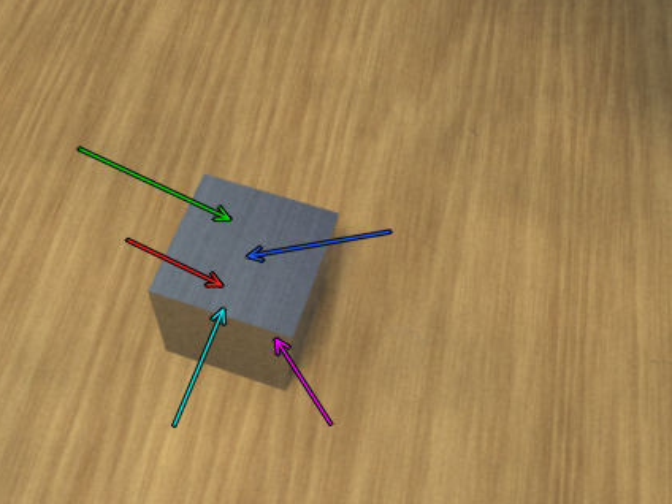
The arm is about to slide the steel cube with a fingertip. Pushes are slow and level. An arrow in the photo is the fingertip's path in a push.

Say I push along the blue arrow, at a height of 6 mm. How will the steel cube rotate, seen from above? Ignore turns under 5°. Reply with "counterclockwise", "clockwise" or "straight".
counterclockwise
